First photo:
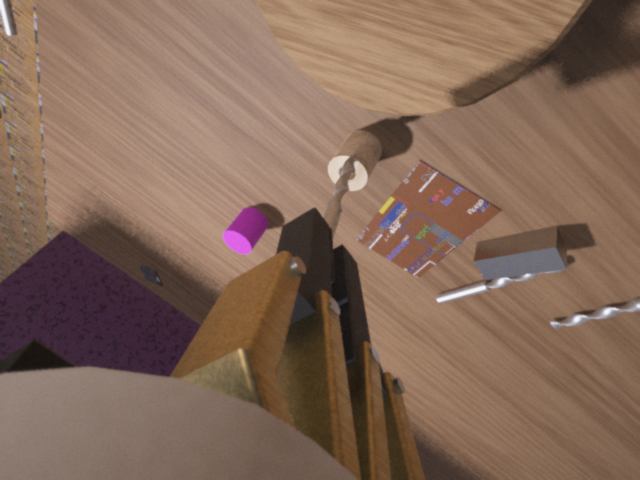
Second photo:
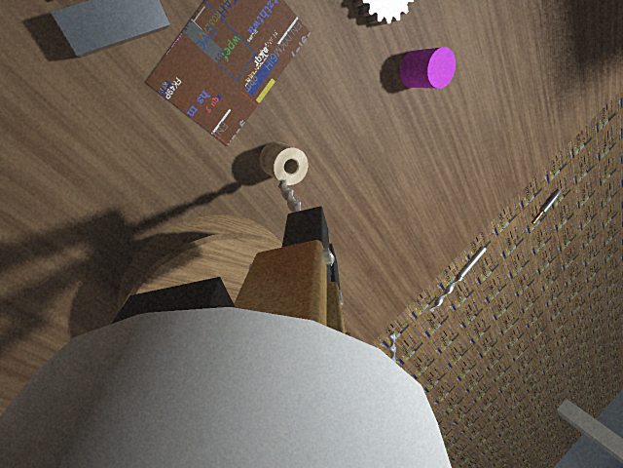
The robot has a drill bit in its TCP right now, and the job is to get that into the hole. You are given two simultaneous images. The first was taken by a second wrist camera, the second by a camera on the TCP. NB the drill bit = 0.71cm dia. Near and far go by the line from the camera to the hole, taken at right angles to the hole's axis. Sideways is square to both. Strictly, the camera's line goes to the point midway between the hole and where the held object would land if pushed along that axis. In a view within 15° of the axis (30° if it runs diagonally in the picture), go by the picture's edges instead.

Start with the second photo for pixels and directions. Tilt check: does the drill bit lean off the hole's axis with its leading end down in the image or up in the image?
Up
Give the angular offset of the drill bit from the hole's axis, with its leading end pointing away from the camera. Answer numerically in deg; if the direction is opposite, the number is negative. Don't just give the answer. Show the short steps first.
Leading end at [282, 183]
30 mm back along its center line: [293, 202]
If it were straight, that would be at [303, 197]
The difference has a component of 6.1 px towards the camera
At about 1.61 px/mm, that's 6.1 / 1.61 = 3.8 mm
Its rear end leans asin(3.8 / 30) = 7° that way, so its leading end points away from the camera
So: 7
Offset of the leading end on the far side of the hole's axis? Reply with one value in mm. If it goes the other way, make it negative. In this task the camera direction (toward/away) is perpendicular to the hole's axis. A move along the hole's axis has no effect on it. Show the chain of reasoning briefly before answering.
The second photo: leading end at [282, 183], hole at [291, 166]
The first photo: leading end at [352, 158], hole at [347, 173]
Let g be the gap along the axis, d the offset away from the second photo's camera, and s the offset downward in the second photo
s ≈ 11.5 mm
In the second photo it looks -0.3 mm out along the axis: 0.45 g + 0.89 d - 0.05 s = -0.3
In the first photo it looks -8.0 mm out along the axis: 0.66 g + 0.11 d - 0.74 s = -8.0
Solving: g = 0.8 mm, d = -0.1 mm
So: -0.1
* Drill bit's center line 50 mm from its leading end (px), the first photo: [332, 213]
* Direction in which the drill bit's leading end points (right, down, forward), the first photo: [0.23, -0.62, 0.75]
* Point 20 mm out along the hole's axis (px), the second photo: [305, 174]
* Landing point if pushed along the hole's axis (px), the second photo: [282, 183]
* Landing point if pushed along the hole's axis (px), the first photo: [353, 157]
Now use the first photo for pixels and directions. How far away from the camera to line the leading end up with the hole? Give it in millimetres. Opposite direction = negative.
11.4
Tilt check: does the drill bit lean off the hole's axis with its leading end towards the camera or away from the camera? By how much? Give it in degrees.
Away, 11 degrees
